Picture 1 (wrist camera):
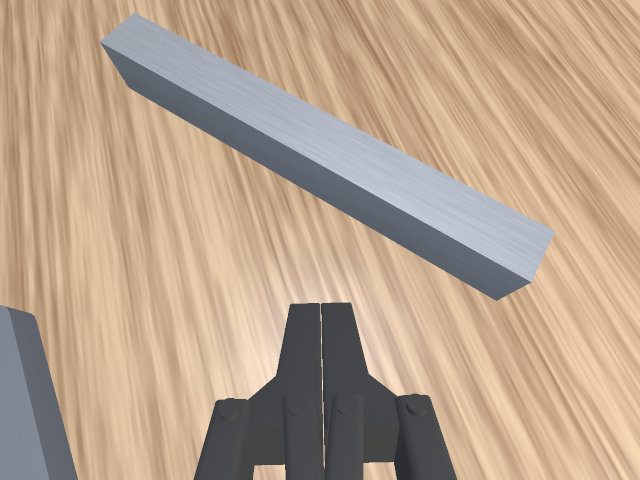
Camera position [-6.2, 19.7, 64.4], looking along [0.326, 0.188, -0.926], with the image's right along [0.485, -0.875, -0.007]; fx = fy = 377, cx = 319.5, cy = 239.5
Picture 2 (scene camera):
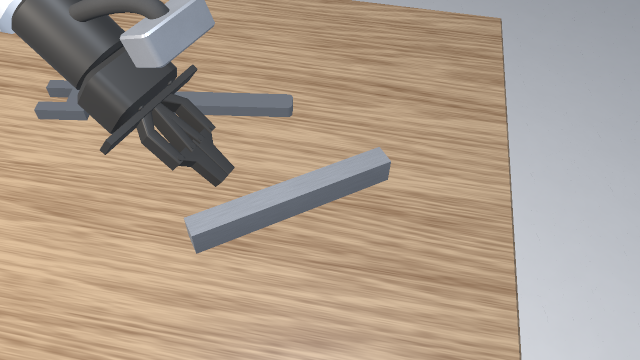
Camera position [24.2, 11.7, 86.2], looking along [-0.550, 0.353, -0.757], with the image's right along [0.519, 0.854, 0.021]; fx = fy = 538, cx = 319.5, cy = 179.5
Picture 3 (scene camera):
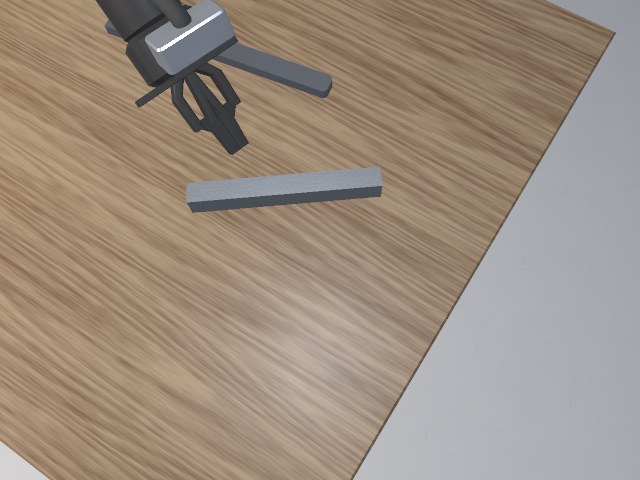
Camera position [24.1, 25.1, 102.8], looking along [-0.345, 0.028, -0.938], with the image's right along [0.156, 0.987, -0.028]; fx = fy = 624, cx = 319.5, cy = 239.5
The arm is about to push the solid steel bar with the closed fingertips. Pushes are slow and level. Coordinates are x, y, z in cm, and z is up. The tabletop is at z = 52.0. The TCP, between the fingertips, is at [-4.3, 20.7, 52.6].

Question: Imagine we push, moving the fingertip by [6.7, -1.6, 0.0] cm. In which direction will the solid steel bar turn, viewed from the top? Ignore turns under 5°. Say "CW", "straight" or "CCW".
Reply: CCW
